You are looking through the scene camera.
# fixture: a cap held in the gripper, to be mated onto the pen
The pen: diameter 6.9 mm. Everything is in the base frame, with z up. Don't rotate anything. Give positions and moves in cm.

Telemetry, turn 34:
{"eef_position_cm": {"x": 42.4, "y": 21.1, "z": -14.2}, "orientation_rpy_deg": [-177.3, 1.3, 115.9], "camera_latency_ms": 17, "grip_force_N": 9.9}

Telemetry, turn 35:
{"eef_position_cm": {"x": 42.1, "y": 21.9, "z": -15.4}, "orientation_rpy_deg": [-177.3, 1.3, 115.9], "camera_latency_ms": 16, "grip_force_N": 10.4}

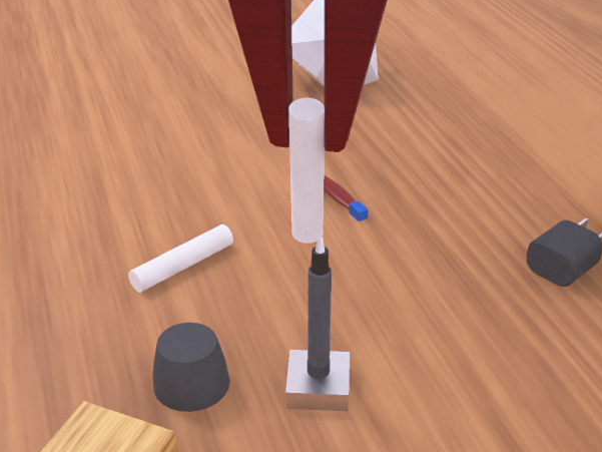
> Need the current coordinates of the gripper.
{"x": 42.1, "y": 21.9, "z": -15.4}

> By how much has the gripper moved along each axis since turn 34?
{"x": -0.3, "y": 0.8, "z": -1.2}

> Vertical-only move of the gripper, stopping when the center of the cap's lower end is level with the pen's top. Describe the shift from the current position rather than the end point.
{"x": 0.0, "y": 0.0, "z": -0.3}

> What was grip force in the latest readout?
10.4 N
